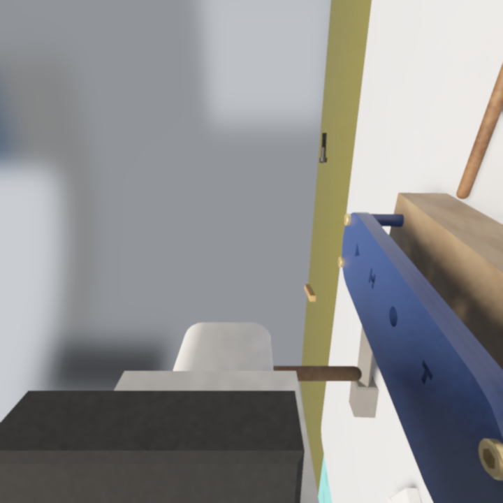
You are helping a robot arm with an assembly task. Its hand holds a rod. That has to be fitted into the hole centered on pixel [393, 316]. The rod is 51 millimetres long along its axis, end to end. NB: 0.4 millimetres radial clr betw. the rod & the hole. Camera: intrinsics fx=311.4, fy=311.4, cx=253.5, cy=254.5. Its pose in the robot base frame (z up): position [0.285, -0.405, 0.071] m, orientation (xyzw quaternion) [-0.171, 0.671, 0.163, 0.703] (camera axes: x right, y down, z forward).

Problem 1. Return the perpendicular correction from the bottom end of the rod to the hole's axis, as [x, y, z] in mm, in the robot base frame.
[-1.4, -21.6, 0.0]
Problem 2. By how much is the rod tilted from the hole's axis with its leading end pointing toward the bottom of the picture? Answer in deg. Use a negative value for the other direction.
-2
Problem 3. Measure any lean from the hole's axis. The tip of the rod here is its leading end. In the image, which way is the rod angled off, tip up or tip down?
Tip up
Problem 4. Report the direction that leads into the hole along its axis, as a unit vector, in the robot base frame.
[0.00, 0.00, -1.00]
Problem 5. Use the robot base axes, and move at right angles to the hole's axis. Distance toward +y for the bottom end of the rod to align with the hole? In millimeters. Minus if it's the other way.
-21.6
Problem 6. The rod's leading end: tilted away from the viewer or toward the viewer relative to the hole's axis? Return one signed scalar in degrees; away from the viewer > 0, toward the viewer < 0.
2
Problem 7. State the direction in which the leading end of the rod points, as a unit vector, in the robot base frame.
[0.05, 0.00, -1.00]
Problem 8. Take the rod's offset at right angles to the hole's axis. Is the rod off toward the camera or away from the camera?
away from the camera
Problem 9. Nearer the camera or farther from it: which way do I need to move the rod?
Nearer the camera.
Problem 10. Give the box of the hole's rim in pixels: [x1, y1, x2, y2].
[389, 306, 397, 326]
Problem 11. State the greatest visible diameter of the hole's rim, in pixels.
21 px
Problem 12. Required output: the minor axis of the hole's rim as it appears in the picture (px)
8 px
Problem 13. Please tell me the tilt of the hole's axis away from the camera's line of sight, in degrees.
68°
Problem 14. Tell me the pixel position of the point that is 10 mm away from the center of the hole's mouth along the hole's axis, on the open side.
(352,315)
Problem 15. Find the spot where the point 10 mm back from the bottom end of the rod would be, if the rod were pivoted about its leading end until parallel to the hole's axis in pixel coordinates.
(326,372)
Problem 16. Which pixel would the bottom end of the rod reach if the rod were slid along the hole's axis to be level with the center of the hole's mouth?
(375,374)
